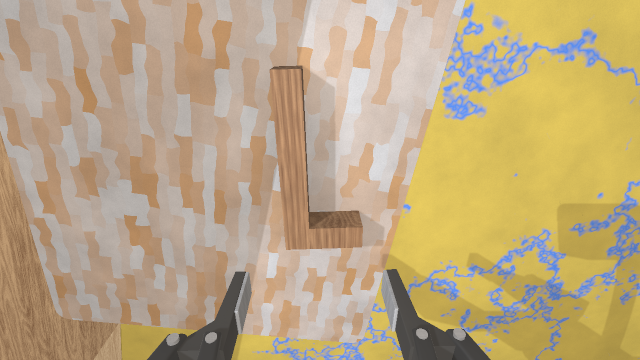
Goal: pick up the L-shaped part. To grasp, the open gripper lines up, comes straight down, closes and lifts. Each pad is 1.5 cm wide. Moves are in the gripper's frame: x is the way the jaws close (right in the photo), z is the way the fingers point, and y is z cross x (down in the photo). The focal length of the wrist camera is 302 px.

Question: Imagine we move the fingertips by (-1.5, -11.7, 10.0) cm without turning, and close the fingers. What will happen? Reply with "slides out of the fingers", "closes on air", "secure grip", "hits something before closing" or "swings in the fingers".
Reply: closes on air
